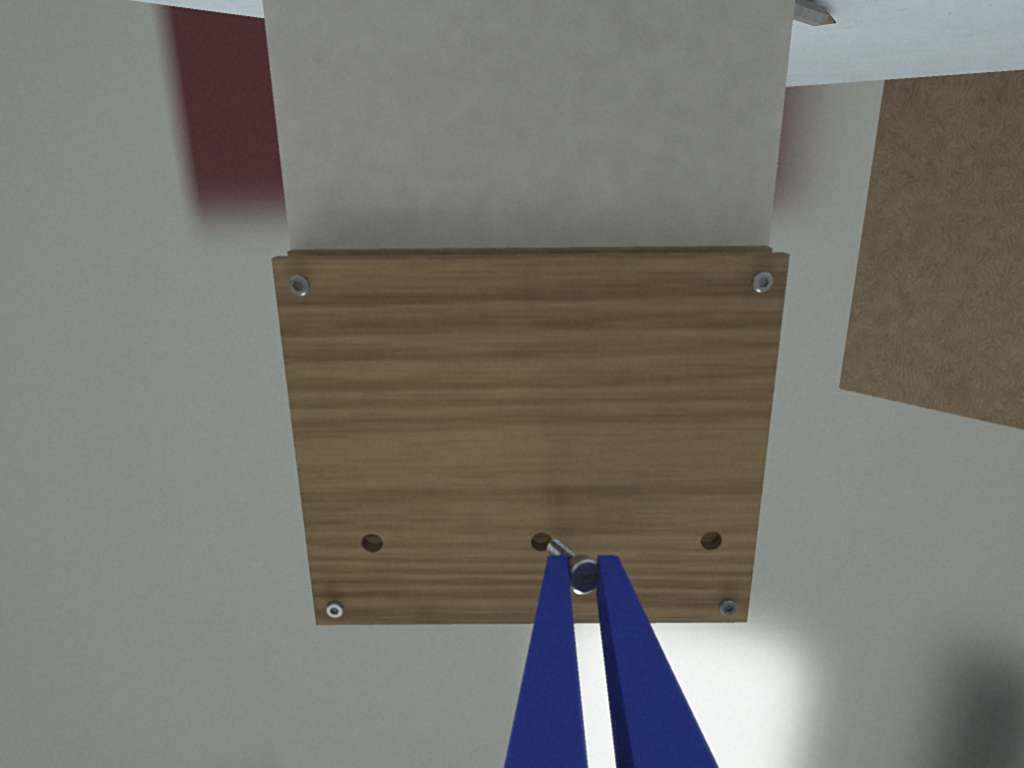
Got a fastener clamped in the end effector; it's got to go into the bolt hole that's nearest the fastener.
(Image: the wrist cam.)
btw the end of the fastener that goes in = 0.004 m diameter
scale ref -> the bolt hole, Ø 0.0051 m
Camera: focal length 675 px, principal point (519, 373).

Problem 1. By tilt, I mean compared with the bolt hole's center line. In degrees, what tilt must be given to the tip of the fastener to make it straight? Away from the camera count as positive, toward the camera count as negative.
-10°
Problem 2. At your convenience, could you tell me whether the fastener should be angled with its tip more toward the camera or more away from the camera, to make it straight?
Toward
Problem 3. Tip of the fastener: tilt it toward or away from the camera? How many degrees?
Toward, 10°
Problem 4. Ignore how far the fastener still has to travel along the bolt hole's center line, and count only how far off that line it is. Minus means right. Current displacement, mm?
-2.9 mm
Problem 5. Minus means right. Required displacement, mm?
2.9 mm
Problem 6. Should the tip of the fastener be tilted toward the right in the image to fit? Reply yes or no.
yes
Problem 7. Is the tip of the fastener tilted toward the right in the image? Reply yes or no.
no
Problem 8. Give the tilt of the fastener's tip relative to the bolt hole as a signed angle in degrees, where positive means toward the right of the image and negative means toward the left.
-20°
